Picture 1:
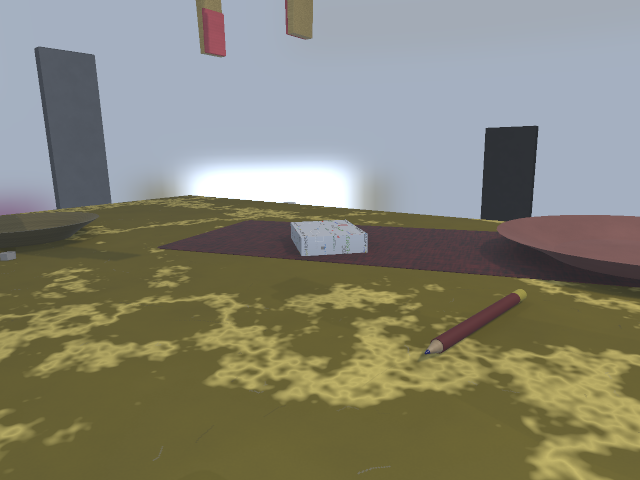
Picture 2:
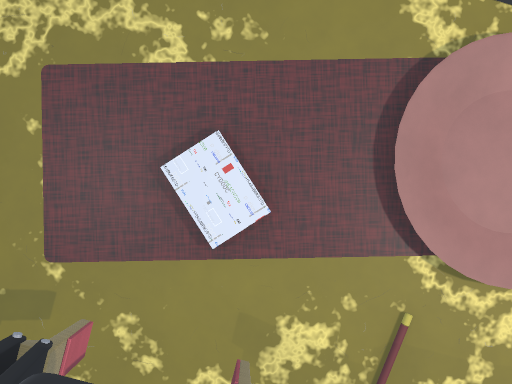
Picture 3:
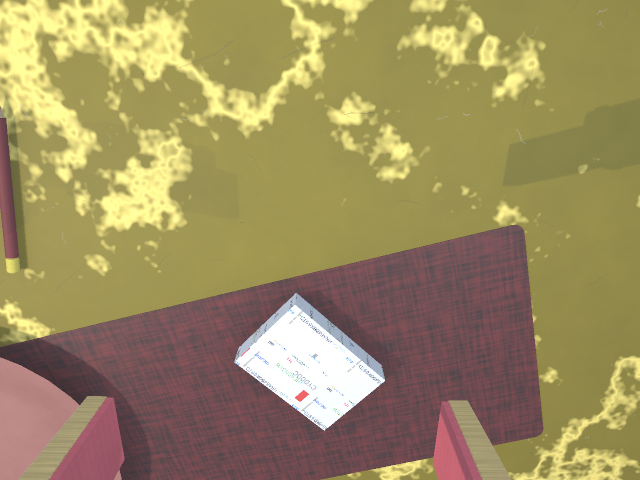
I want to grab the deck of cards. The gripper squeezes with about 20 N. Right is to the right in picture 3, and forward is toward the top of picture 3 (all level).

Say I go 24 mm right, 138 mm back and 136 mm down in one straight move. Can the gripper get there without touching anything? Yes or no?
Yes
